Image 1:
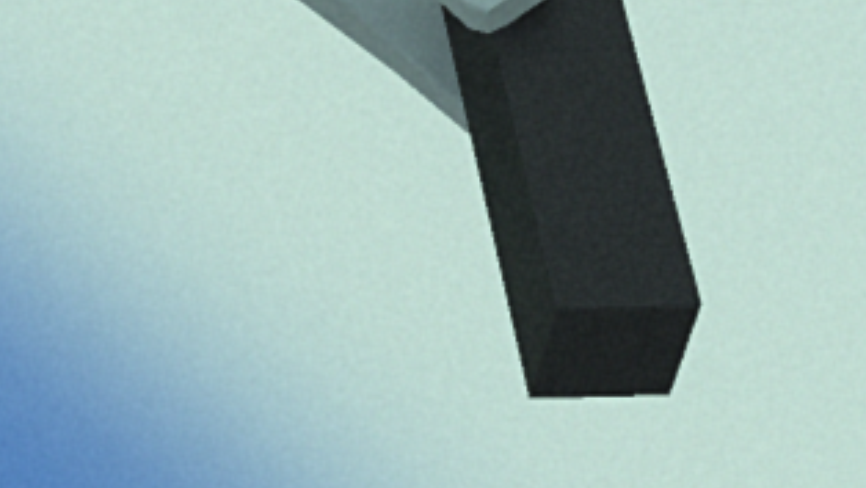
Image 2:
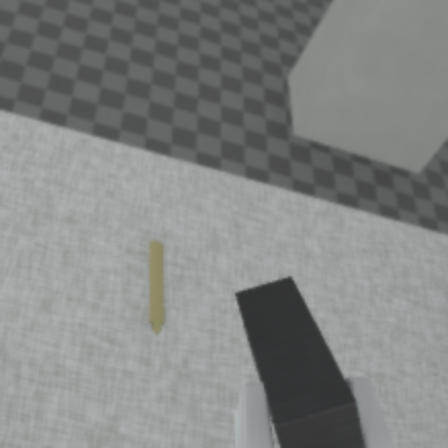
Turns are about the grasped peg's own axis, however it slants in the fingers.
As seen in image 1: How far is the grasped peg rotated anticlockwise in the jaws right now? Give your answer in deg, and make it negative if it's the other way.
-17
